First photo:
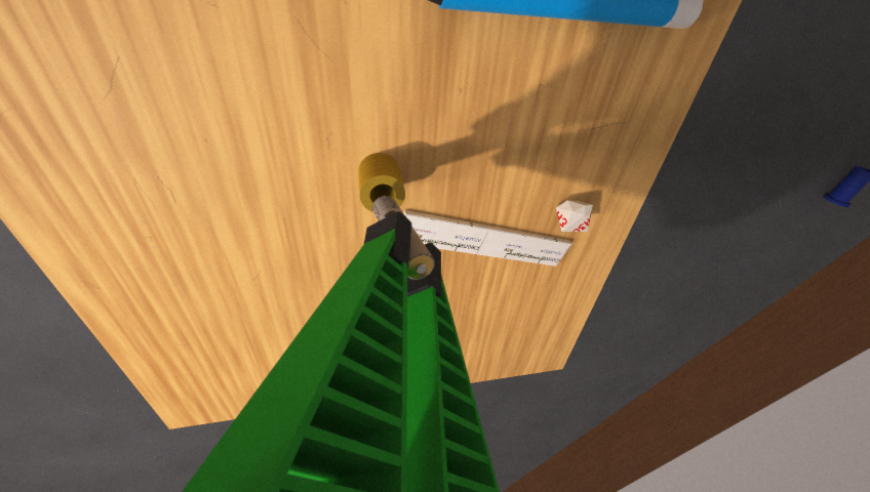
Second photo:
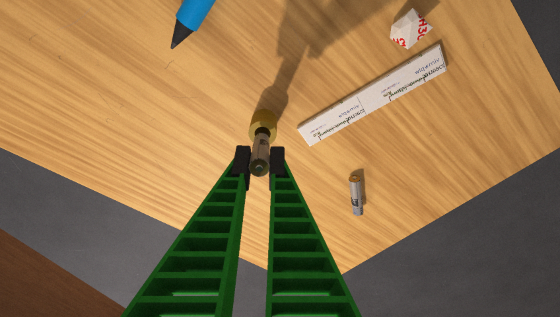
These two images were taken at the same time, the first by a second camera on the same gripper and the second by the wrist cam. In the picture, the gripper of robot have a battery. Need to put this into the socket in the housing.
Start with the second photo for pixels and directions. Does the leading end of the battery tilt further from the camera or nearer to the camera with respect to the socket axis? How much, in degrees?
Further, 12.1°
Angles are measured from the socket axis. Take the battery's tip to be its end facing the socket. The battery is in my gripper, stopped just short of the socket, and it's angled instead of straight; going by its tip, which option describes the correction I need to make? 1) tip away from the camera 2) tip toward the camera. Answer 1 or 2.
2
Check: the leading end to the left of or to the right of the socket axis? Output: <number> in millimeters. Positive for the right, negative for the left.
0.0
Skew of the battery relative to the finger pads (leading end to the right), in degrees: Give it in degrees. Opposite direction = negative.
-2.4
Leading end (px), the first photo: [384, 206]
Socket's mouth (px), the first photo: [382, 195]
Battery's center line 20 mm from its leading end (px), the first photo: [398, 230]
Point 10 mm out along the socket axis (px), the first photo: [384, 208]
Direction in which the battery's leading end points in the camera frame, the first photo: [-0.39, -0.51, 0.77]
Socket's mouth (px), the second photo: [262, 133]
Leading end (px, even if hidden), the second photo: [261, 140]
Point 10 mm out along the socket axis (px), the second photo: [261, 141]
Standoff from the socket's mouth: 8.9 mm
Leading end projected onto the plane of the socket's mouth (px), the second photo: [262, 133]
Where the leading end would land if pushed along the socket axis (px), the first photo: [383, 195]
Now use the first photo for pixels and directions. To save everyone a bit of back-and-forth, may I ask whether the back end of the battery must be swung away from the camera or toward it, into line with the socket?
Away
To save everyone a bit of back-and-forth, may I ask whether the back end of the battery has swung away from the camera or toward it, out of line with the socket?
Toward
